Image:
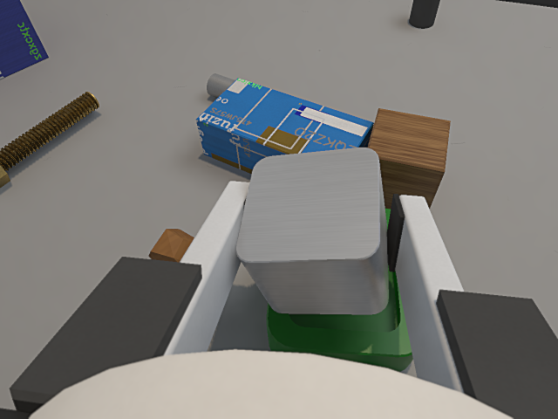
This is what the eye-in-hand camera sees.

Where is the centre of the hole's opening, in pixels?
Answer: (343, 278)
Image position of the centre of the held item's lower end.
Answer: (329, 260)
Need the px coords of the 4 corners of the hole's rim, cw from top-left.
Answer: (293, 232), (392, 237), (402, 333), (287, 326)
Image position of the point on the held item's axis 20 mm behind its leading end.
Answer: (318, 229)
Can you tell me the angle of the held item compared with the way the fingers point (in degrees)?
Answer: 63.4
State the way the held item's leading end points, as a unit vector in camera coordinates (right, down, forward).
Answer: [0.26, 0.60, 0.76]
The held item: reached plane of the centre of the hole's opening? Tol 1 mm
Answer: no
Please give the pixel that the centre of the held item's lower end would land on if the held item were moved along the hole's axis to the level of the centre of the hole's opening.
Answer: (325, 286)
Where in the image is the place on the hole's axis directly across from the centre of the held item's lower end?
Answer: (348, 252)
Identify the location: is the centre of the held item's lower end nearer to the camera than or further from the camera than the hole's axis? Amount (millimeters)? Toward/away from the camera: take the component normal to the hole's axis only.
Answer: 4.8 mm nearer
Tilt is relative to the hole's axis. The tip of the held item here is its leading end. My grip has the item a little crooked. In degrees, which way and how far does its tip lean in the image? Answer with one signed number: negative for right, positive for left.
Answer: -13.5°
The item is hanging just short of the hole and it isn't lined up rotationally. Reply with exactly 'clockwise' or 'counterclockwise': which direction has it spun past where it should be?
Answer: clockwise
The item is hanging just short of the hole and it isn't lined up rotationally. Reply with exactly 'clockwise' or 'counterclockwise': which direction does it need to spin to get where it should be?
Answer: counterclockwise
